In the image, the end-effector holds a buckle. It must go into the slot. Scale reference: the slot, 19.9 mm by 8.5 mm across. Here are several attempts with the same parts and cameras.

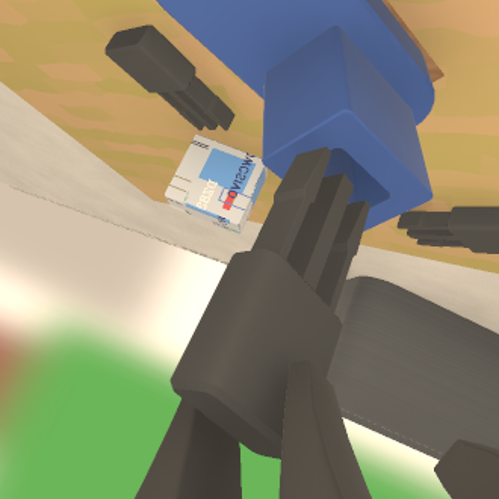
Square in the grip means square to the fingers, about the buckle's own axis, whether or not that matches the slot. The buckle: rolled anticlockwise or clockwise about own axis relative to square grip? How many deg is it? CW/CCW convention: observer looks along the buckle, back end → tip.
anticlockwise, 11°

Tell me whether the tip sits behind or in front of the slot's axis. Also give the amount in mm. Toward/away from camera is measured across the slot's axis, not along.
in front, 4.7 mm

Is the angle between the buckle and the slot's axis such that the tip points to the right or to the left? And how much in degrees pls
right, 21°
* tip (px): (333, 181)
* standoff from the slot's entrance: 3.7 mm

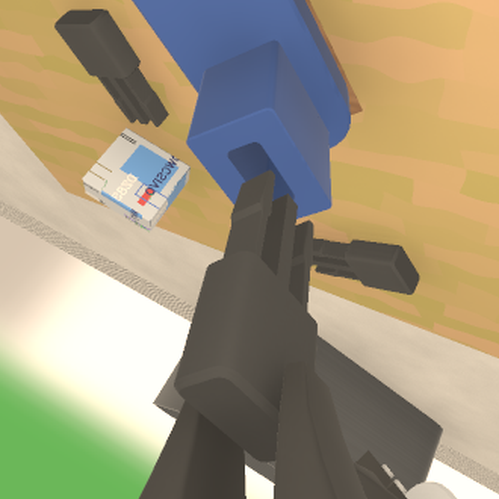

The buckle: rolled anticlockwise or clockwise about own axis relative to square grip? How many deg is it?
anticlockwise, 10°

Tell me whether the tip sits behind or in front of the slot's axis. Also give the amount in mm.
in front, 2.2 mm

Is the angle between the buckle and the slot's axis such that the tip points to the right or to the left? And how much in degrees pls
right, 4°
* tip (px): (278, 205)
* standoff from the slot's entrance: 10.8 mm

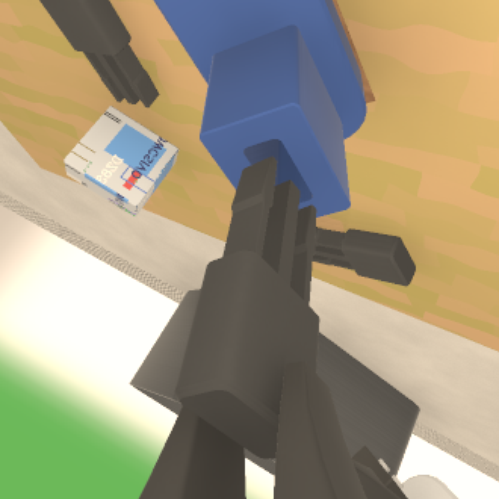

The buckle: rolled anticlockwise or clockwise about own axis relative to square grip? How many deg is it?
anticlockwise, 10°

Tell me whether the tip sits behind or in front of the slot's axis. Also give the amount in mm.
behind, 0.3 mm

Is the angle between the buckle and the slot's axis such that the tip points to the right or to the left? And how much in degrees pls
right, 5°
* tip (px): (280, 190)
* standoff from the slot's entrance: 4.1 mm

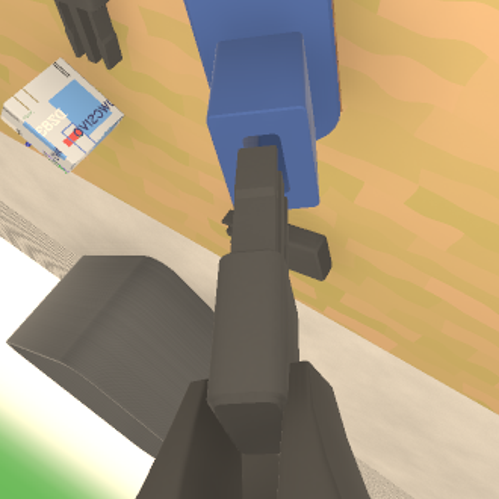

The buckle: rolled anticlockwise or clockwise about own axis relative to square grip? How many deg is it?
clockwise, 15°

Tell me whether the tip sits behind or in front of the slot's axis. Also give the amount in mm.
in front, 10.2 mm

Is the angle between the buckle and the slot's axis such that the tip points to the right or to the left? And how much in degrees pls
0°
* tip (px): (264, 176)
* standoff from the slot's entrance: 12.8 mm

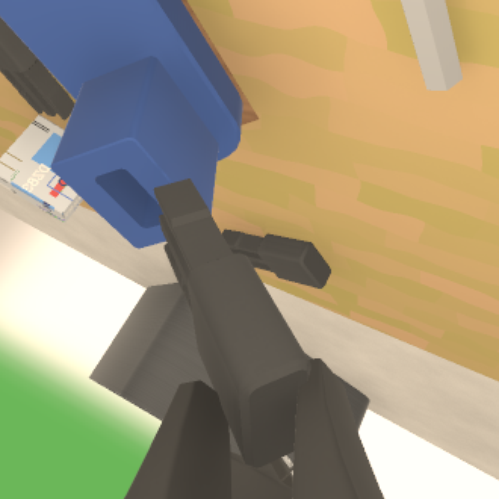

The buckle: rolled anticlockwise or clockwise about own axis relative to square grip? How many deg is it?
clockwise, 26°

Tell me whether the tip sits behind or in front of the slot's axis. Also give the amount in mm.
in front, 9.4 mm

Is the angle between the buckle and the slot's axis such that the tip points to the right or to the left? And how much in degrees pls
left, 21°
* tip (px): (177, 215)
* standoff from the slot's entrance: 9.6 mm

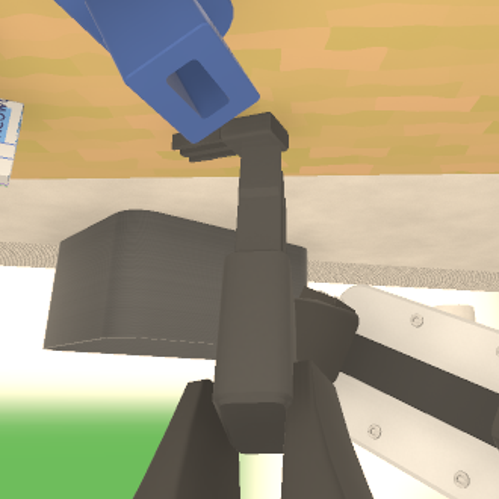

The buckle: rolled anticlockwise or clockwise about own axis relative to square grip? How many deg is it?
clockwise, 19°

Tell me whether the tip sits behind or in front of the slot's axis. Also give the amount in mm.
in front, 3.0 mm

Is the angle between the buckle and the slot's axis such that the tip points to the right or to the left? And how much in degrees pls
right, 23°
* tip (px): (265, 176)
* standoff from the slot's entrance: 30.1 mm

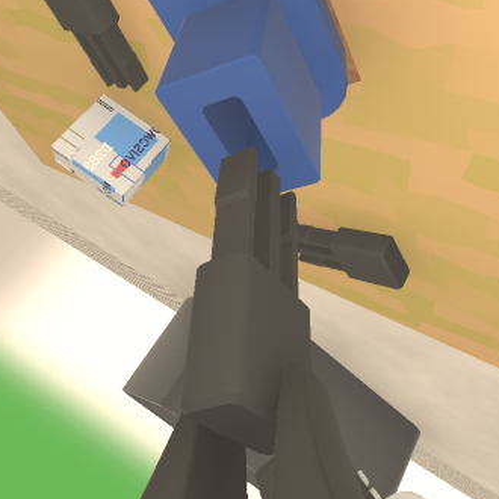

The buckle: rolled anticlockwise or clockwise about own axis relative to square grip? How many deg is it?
anticlockwise, 7°

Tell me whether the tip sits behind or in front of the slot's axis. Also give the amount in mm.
behind, 6.5 mm

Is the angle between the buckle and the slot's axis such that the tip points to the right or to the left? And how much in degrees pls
left, 4°
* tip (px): (259, 178)
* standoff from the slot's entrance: 3.4 mm

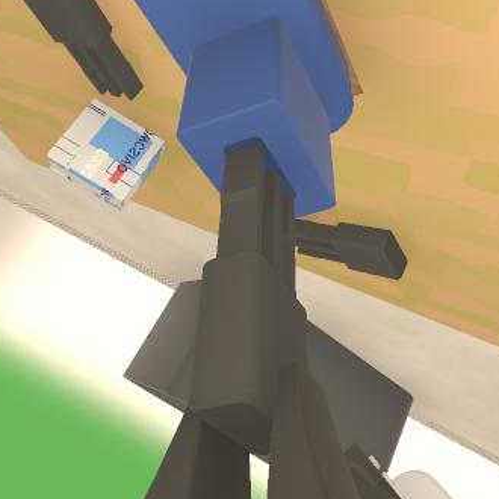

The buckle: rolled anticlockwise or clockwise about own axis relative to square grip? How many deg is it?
0°

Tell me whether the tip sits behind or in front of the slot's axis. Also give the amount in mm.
0.0 mm

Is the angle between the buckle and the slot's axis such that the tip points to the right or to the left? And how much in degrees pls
0°
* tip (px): (261, 177)
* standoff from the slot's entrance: 1.1 mm
